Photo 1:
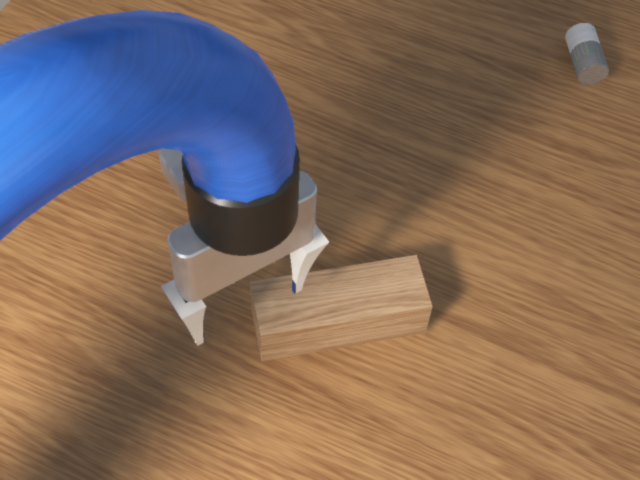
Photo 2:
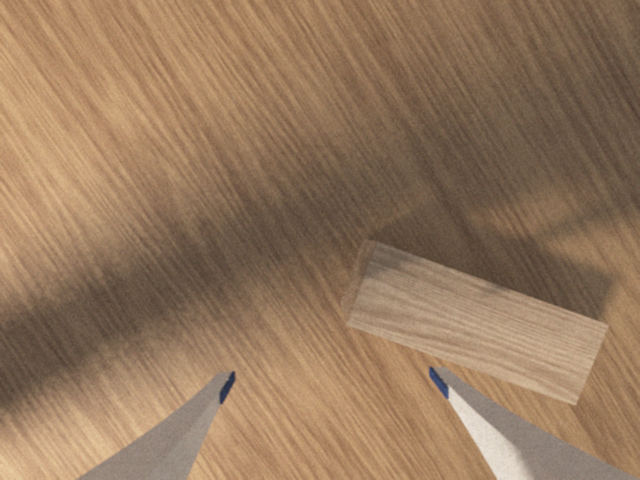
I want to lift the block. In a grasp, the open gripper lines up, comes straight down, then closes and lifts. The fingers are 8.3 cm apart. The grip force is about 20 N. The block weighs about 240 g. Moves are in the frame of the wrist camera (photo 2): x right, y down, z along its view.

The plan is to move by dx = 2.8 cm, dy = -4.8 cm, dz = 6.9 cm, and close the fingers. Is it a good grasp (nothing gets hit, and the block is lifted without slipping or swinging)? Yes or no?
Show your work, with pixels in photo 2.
Open fingertips: [308, 254] and [429, 252]
Their height above the table: 2.8 cm
Way in: clear.
The fingers overlap it by 2.2 cm from their tips.
They only catch its edge, so the first finger pushes it aside.
Answer: No
